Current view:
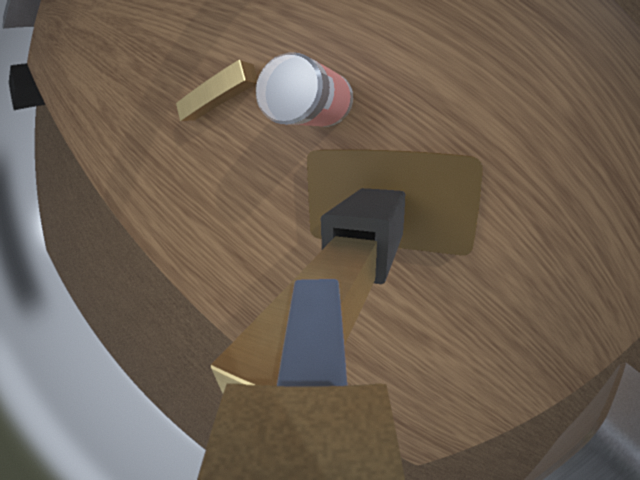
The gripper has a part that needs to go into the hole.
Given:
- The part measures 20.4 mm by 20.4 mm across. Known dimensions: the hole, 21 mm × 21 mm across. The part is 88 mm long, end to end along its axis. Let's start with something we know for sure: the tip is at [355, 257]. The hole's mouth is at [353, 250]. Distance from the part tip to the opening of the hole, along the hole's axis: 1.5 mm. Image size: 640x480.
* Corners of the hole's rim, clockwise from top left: [332, 227], [375, 231], [373, 272], [333, 266]
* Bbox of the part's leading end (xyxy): [336, 237, 375, 277]
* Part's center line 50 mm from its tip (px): [314, 319]
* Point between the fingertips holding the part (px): [318, 311]
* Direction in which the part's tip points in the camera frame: [0.39, -0.36, 0.85]
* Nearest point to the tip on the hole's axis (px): [352, 251]
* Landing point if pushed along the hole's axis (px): [356, 256]
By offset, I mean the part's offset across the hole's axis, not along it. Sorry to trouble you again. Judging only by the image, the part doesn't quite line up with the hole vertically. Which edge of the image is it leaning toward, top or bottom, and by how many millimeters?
Bottom, 3 mm
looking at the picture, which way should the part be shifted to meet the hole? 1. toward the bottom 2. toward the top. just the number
2
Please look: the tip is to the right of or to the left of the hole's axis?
Right
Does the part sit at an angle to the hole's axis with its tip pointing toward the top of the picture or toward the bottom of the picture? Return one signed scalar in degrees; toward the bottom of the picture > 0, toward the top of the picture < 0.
-1
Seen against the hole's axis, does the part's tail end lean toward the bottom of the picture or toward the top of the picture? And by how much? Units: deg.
Down, 1°
